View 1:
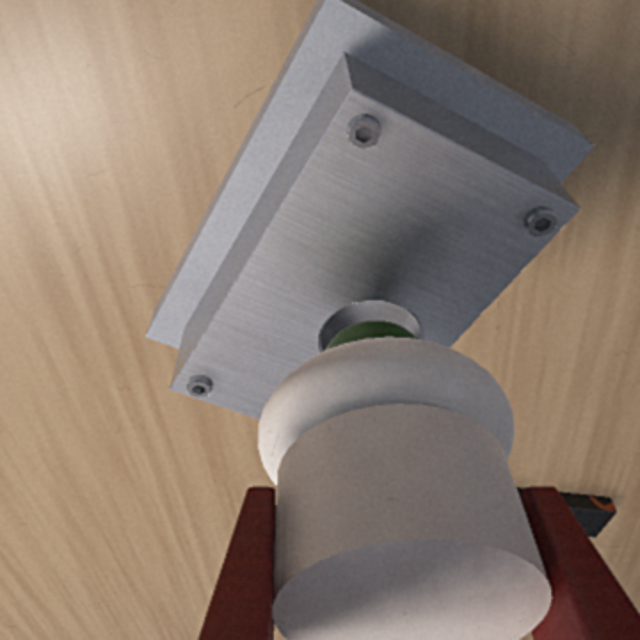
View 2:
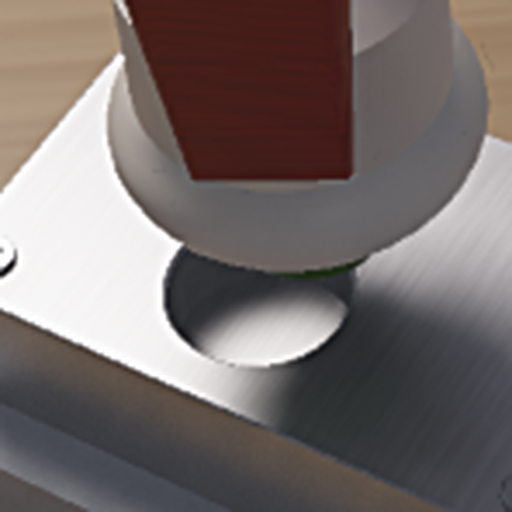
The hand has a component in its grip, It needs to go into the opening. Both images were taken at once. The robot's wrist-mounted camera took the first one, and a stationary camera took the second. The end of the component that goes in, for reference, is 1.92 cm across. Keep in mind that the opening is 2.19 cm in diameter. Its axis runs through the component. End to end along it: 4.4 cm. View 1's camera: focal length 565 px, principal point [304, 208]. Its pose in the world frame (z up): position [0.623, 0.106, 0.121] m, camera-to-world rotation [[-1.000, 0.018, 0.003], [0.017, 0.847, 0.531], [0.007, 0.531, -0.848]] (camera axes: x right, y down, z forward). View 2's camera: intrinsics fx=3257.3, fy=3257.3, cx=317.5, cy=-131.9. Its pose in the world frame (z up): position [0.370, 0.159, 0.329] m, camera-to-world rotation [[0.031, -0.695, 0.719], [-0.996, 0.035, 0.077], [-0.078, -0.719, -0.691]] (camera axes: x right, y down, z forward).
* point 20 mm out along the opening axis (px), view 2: [242, 174]
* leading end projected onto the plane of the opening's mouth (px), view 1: [367, 316]
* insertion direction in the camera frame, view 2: [0.08, 0.72, 0.69]
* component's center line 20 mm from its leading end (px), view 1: [385, 446]
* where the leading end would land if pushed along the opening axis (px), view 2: [318, 277]
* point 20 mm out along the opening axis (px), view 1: [382, 418]
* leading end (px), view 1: [372, 355]
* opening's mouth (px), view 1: [370, 340]
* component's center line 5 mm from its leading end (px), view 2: [307, 190]
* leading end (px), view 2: [311, 218]
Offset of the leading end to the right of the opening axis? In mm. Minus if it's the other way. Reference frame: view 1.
-0.1
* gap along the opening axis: 10.7 mm
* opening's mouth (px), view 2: [258, 286]
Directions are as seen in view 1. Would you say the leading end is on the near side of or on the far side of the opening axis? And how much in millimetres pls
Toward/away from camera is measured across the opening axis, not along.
near side, 7.1 mm
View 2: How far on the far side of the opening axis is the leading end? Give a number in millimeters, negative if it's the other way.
0.1
